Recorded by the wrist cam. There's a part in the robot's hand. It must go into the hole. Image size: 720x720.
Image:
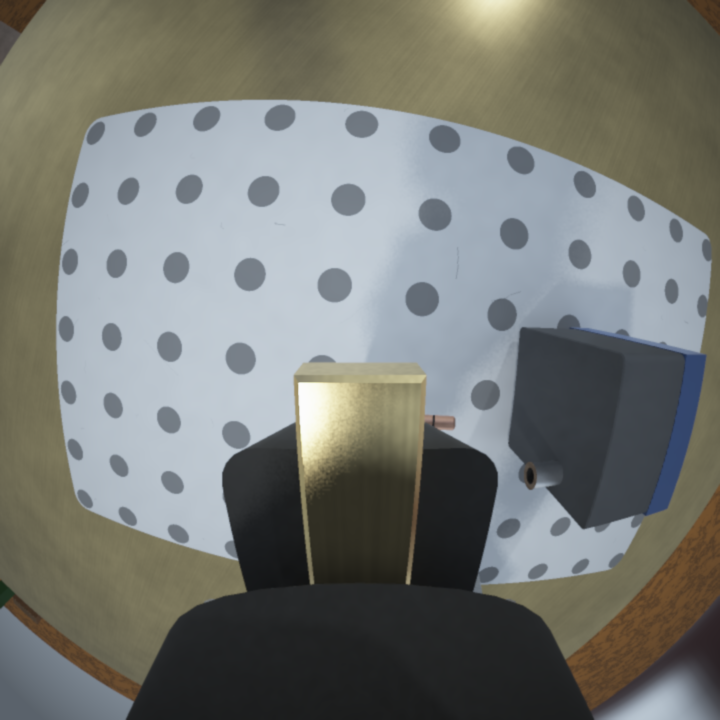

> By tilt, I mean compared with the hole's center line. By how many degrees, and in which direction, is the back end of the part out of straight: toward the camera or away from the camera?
11°, away from the camera
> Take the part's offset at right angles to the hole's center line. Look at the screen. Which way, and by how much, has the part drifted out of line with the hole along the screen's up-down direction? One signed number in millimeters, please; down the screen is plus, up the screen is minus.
-24.2 mm
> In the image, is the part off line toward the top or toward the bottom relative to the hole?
Toward the top
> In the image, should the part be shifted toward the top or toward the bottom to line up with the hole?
Toward the bottom
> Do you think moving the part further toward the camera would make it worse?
No
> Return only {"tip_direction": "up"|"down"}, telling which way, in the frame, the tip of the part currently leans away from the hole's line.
{"tip_direction": "down"}
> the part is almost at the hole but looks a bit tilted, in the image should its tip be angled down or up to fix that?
its tip should be angled up.
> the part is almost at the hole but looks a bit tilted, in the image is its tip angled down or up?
its tip is angled down.
